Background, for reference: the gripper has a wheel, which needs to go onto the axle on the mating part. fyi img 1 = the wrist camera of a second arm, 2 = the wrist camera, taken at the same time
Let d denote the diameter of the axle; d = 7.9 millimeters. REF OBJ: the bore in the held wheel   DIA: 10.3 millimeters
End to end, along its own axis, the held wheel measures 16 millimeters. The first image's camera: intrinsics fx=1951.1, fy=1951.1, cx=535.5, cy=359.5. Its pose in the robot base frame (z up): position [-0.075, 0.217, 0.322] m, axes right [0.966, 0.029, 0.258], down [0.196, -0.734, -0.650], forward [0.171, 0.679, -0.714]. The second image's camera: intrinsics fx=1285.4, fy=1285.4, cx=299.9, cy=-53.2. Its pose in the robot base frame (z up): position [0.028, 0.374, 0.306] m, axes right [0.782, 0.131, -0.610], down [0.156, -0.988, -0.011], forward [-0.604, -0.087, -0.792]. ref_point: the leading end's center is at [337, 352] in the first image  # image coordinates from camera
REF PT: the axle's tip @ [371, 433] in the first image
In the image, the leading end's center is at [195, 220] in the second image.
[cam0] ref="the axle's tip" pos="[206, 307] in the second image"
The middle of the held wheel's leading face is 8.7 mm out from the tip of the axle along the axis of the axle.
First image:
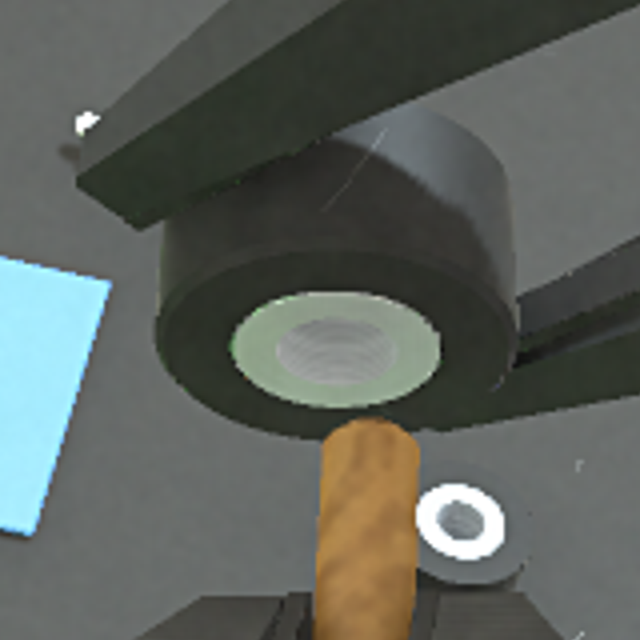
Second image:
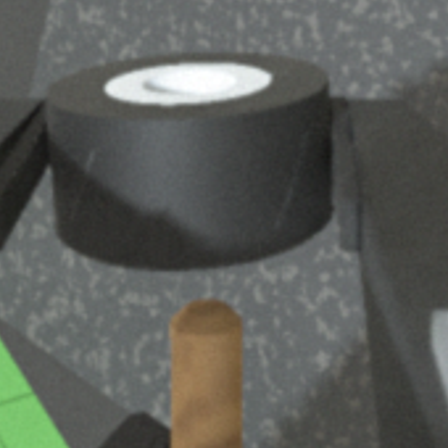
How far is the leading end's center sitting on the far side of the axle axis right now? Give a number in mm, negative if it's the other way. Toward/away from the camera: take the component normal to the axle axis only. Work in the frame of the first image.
1

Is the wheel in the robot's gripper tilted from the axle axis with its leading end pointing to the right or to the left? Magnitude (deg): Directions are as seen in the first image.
right, 1 degree
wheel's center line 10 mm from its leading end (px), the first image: [339, 258]
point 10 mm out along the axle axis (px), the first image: [375, 335]
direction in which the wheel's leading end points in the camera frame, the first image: [0.04, 0.83, -0.55]
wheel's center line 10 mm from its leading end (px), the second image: [191, 133]
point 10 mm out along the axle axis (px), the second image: [205, 219]
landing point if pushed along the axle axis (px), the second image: [196, 296]
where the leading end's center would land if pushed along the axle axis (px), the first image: [333, 438]

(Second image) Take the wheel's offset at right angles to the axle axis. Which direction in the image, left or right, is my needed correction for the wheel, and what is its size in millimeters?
Right, 1 mm

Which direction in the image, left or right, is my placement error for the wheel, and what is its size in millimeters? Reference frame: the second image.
Left, 1 mm
